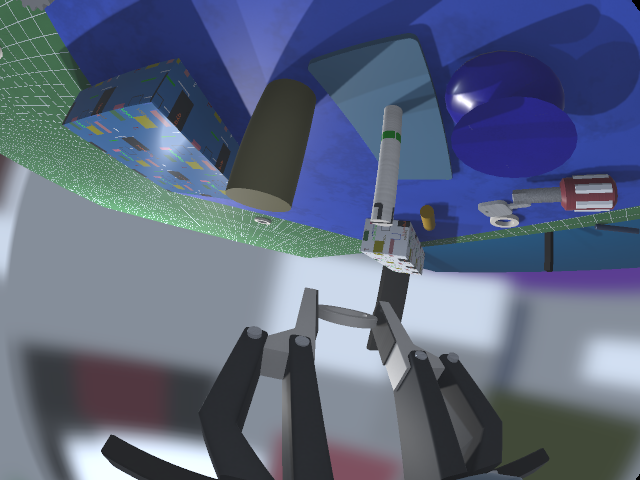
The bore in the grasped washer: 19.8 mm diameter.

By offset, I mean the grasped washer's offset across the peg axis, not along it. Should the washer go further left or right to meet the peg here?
right

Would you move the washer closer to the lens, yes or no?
Yes
